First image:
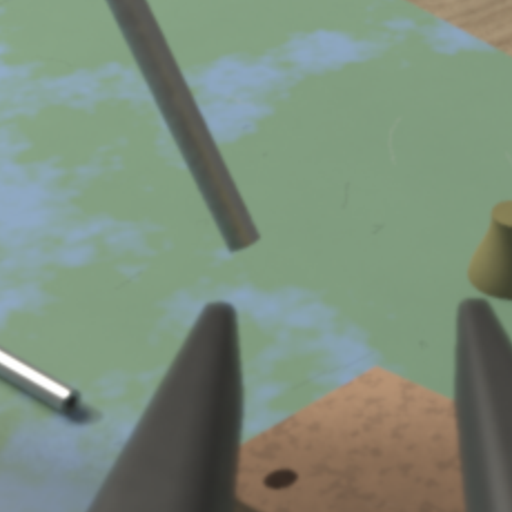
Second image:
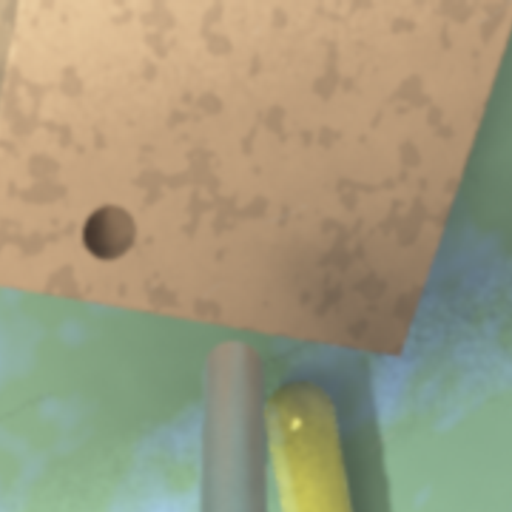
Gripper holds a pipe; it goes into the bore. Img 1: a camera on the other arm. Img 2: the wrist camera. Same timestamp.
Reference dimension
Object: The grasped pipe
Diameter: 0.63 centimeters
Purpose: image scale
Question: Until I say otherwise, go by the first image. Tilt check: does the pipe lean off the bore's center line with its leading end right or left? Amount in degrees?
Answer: 14° right

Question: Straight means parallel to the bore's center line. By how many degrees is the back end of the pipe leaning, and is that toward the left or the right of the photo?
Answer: 14°, toward the left.

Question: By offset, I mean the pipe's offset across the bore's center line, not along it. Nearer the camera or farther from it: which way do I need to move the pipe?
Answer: Nearer the camera.

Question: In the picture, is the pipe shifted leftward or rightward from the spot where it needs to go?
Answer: It's shifted rightward.

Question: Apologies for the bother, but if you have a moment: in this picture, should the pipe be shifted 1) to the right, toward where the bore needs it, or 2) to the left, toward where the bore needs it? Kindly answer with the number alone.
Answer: 2

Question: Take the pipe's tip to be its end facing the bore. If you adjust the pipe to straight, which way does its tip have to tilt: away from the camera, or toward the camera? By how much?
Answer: Away from the camera, 11 degrees

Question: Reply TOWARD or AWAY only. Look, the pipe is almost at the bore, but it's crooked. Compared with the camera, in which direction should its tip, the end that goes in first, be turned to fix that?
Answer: AWAY
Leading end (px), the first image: (244, 244)
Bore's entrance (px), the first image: (280, 478)
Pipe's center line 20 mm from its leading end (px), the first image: (195, 142)
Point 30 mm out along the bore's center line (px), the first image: (253, 348)
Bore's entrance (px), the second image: (109, 233)
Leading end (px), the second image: (233, 369)
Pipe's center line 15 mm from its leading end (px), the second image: (234, 436)
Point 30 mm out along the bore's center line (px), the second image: (178, 325)
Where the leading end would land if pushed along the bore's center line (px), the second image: (109, 207)
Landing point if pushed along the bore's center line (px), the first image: (289, 470)
